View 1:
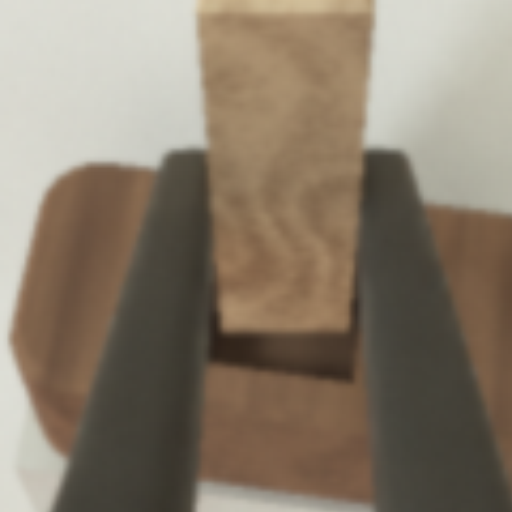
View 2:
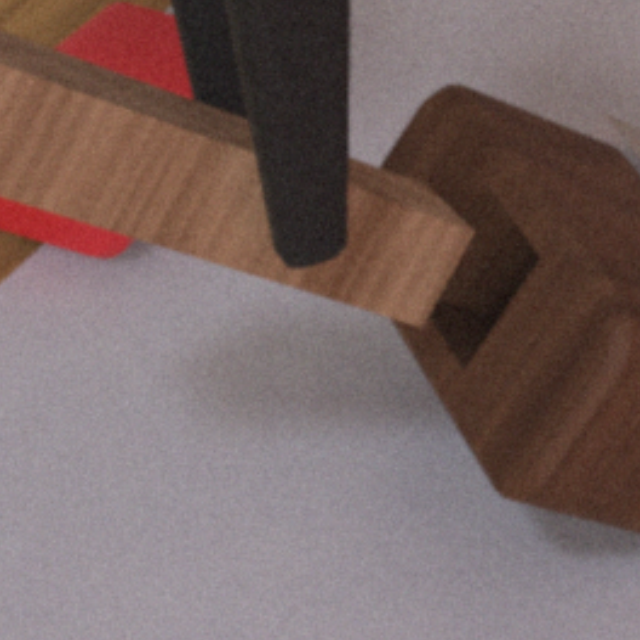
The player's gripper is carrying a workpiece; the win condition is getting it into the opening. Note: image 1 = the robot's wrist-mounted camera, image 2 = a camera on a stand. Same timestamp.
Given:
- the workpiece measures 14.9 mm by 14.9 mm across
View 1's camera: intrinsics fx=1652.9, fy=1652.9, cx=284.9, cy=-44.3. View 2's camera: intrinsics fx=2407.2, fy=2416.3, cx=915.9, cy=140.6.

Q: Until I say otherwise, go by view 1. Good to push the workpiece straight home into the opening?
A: Not yet. Twist the workpiece 8 degrees clockwise, as seen from its back end. Then guide it straight in.
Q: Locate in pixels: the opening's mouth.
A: (285, 298)
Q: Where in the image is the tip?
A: (285, 275)
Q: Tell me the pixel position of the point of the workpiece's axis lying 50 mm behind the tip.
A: (285, 71)
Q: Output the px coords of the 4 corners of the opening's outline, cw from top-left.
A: (222, 218), (370, 237), (353, 383), (196, 362)
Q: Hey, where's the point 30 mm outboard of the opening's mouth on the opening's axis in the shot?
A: (285, 195)
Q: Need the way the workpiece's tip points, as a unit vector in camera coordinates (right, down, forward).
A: [0.00, 0.55, 0.83]
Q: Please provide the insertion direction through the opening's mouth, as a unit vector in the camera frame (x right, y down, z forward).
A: [0.00, 0.55, 0.83]
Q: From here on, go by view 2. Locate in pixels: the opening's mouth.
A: (475, 275)
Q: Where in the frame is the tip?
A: (429, 256)
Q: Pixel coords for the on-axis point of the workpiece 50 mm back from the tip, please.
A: (104, 147)
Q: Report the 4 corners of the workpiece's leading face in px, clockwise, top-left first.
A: (431, 194), (473, 236), (427, 320), (385, 277)
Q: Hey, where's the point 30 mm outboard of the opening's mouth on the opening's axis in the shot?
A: (295, 214)
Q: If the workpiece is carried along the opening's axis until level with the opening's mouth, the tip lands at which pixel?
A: (476, 273)
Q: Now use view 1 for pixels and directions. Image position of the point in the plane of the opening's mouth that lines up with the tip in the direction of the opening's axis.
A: (285, 301)
